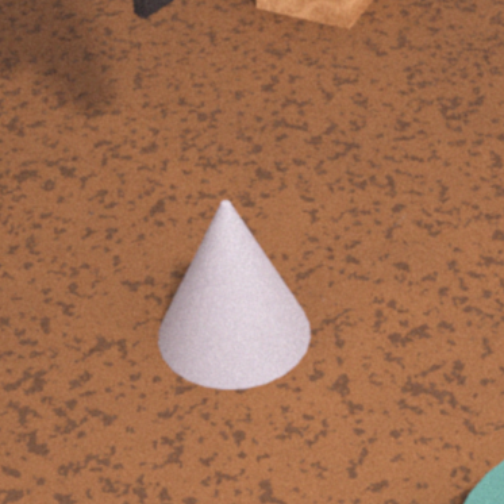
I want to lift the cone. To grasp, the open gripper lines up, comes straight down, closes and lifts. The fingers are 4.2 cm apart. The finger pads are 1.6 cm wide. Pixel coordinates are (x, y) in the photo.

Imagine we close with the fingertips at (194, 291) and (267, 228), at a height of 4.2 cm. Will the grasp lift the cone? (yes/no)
yes
